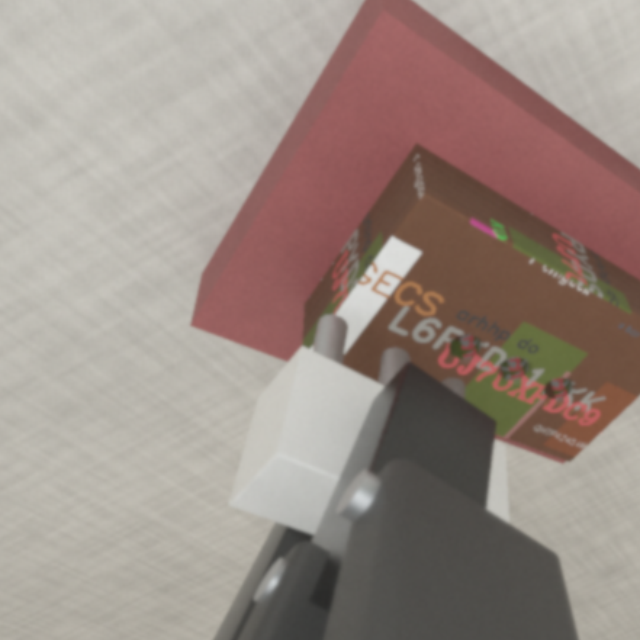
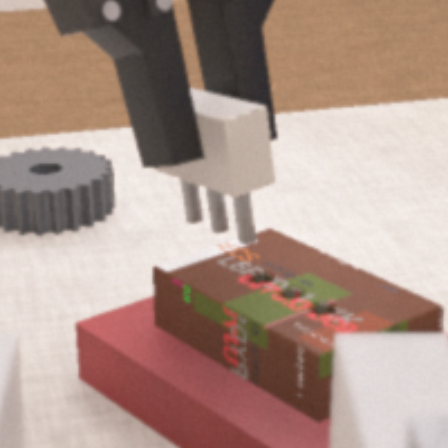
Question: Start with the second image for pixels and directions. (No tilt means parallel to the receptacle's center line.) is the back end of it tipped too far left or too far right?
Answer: left

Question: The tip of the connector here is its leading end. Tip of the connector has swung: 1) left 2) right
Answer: 2

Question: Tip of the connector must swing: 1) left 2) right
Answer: 1

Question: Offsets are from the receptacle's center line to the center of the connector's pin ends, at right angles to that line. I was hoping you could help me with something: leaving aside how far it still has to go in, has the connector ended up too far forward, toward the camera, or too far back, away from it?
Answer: back

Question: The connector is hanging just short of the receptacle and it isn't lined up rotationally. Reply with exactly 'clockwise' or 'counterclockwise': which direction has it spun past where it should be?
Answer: clockwise

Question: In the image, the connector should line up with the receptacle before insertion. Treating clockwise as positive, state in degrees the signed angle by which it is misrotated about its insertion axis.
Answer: +2°

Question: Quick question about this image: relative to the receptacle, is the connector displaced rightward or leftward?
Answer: It's displaced leftward.

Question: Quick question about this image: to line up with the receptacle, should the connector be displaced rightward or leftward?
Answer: It should be displaced rightward.
